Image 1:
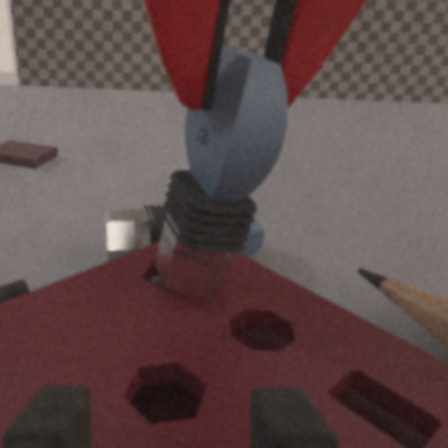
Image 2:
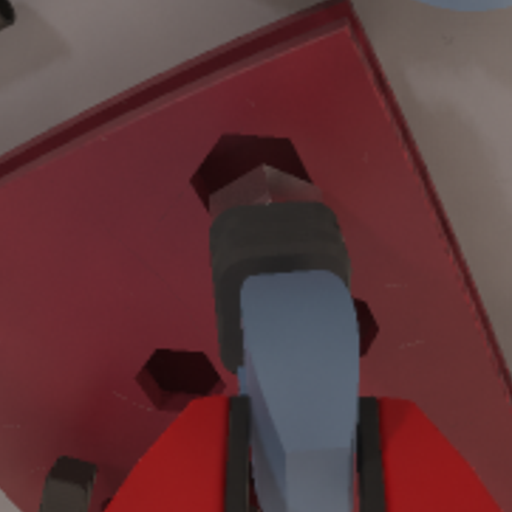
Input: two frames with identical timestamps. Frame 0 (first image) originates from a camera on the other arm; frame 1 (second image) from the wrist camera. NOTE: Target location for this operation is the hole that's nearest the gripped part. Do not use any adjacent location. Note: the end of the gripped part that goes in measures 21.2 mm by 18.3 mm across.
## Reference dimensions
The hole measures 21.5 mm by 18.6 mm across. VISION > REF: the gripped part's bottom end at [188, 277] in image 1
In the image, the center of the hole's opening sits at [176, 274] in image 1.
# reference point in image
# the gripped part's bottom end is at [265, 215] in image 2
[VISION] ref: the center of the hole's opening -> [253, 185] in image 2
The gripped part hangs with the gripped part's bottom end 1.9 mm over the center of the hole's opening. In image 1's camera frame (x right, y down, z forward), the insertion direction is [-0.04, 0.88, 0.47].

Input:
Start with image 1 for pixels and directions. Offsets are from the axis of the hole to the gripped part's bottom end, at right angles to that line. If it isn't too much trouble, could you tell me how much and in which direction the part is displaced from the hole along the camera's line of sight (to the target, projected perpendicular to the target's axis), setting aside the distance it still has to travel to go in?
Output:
4 mm toward the camera
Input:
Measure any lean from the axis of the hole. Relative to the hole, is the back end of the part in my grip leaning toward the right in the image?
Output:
Yes
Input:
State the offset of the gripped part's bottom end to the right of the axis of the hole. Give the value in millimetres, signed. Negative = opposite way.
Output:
+4
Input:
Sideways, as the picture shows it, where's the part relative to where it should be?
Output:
Too far right
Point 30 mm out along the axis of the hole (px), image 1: [181, 181]
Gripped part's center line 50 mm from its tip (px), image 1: [235, 108]
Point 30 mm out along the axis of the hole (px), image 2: [234, 281]
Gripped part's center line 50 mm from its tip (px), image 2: [304, 421]
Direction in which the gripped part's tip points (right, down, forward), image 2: [-0.12, -0.74, 0.67]
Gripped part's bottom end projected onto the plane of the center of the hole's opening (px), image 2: [266, 210]
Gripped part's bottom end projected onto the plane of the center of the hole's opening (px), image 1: [188, 282]
